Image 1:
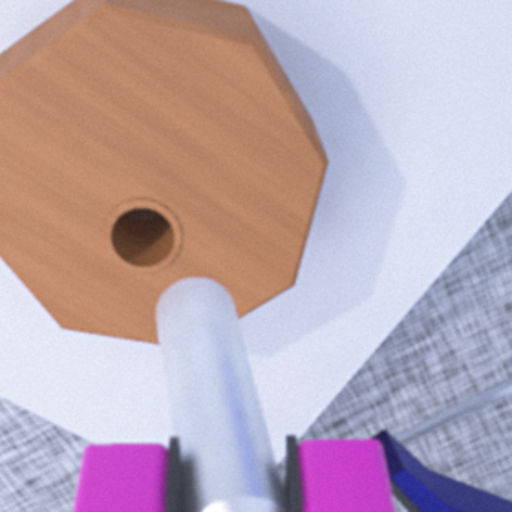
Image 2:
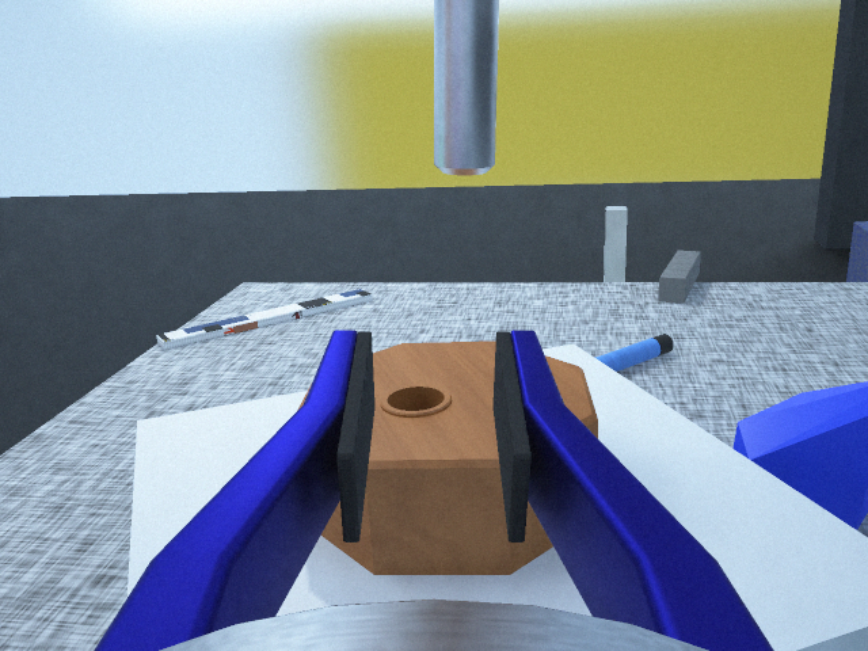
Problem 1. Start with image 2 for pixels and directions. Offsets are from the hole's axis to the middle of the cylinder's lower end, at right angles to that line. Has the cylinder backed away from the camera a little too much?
Yes

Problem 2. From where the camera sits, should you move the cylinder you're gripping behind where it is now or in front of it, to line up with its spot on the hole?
In front

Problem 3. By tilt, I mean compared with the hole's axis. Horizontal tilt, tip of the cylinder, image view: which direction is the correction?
Right

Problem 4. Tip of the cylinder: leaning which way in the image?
Left

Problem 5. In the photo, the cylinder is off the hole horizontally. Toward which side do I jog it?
The left side

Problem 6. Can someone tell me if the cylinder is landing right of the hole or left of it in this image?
It's landing right of it.

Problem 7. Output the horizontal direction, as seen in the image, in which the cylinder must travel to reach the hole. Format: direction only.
left

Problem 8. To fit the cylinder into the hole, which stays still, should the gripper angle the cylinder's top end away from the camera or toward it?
Angle the top end 2 degrees away from the camera.

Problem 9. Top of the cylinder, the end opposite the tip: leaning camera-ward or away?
Camera-ward

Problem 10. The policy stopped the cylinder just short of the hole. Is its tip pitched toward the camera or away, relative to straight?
Its tip is pitched away from the camera.
